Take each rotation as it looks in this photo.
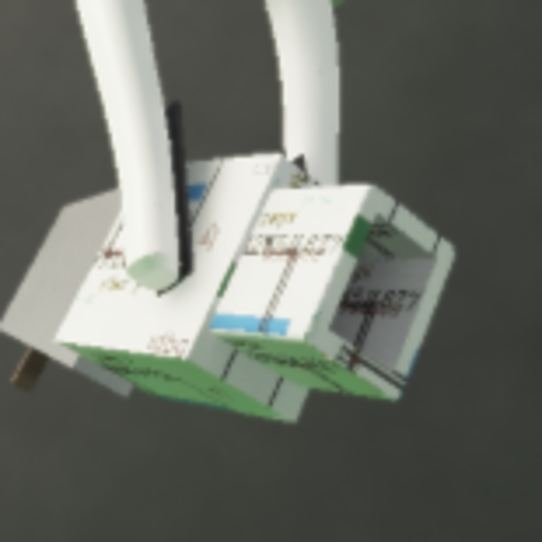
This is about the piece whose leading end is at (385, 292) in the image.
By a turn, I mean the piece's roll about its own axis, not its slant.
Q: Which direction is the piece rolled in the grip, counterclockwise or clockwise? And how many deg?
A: Clockwise, 13°
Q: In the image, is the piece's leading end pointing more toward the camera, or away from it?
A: Toward
